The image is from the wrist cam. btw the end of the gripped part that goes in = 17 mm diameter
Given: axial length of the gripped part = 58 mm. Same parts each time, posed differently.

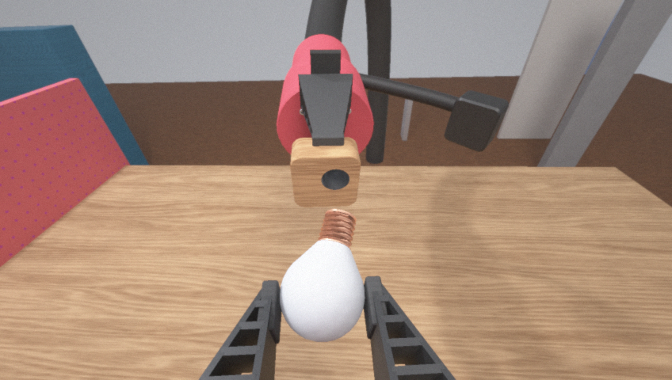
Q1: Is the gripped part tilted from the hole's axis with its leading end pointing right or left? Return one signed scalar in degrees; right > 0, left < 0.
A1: +17.1
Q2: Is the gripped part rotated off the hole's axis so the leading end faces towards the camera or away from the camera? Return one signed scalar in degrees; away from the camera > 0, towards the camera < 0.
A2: -12.8
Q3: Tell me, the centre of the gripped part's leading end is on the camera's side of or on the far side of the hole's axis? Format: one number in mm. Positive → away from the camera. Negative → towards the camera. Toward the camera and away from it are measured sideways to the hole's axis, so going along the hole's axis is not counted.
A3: -5

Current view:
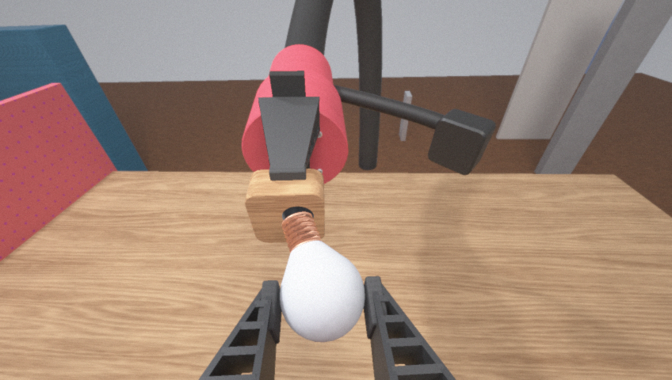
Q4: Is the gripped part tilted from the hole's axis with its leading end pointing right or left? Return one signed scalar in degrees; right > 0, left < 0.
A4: -19.6
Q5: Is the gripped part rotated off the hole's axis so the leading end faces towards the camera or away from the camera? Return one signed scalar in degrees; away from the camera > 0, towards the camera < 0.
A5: -8.7
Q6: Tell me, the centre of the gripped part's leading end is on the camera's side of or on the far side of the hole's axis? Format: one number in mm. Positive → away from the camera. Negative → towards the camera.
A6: -6

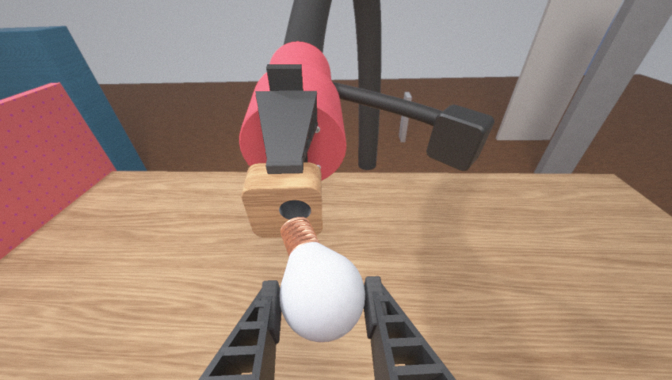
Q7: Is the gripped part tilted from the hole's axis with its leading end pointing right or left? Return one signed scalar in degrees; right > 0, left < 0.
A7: -20.8
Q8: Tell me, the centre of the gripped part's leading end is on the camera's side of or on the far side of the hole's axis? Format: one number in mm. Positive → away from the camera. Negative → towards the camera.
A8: +3

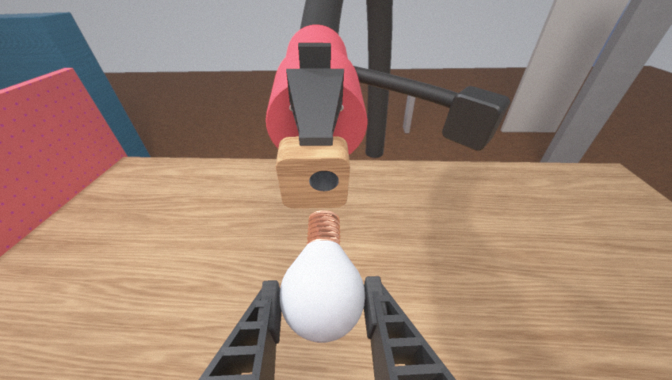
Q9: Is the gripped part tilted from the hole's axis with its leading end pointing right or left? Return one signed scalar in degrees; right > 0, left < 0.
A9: +2.3
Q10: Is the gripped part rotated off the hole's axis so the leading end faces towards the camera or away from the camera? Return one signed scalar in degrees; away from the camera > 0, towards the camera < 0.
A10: -6.2
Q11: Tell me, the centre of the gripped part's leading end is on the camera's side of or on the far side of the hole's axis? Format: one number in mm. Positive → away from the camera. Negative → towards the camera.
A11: +2

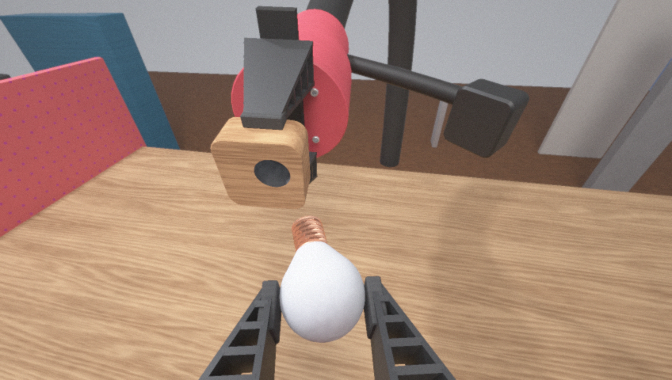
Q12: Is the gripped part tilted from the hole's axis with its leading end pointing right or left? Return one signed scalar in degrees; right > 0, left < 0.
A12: -18.7
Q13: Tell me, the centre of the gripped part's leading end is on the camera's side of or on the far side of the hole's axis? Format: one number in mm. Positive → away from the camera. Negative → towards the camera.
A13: +25

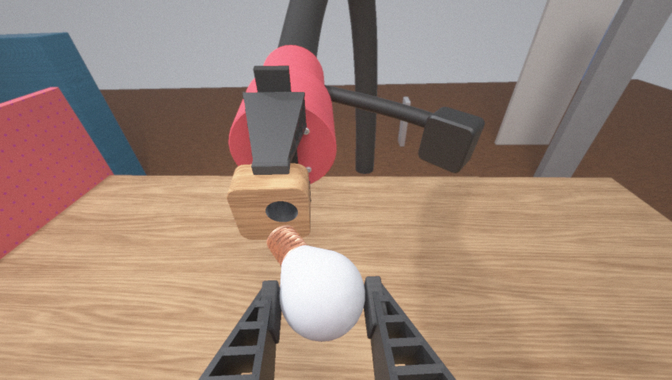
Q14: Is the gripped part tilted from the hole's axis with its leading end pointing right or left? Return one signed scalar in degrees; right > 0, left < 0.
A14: -32.5
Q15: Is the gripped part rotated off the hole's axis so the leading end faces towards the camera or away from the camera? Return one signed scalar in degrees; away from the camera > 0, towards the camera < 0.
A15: +9.8
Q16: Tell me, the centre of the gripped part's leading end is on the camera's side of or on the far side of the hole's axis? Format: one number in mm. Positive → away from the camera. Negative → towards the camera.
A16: +6

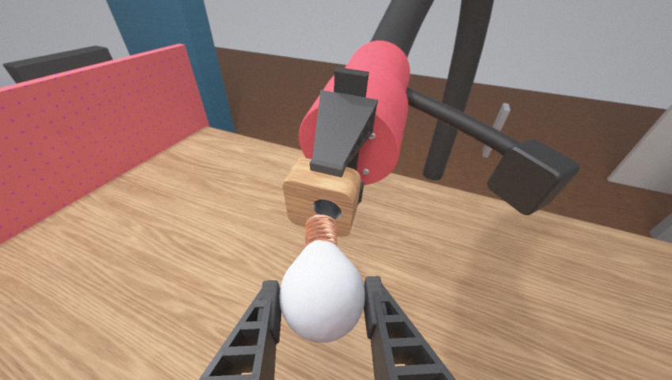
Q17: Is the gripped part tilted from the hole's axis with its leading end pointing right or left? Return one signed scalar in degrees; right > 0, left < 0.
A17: -18.6
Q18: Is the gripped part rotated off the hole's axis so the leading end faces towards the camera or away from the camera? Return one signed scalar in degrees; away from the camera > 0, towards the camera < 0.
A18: +7.2
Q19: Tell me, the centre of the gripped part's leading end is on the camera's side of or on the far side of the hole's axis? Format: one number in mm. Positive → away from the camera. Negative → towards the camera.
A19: -2

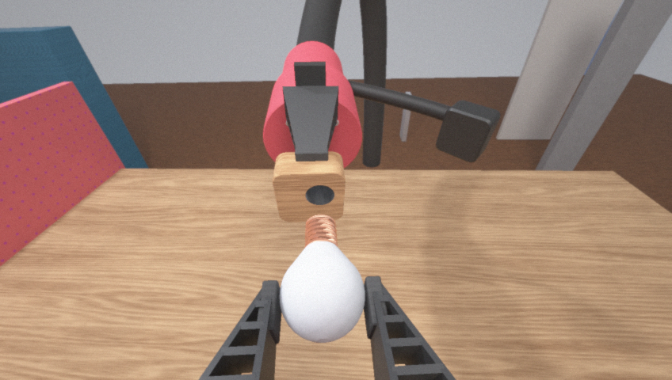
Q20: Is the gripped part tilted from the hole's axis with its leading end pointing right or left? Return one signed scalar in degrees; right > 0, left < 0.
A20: 0.0
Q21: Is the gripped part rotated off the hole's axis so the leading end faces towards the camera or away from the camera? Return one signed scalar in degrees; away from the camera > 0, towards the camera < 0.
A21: 0.0
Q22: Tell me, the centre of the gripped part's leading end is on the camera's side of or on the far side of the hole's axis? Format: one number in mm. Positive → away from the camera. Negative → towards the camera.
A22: 0
